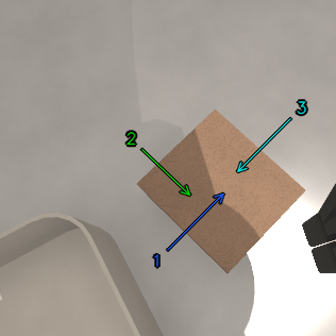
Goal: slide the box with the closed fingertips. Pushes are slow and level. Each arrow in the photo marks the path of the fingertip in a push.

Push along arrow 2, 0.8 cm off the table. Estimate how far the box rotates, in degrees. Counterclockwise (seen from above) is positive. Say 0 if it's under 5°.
14
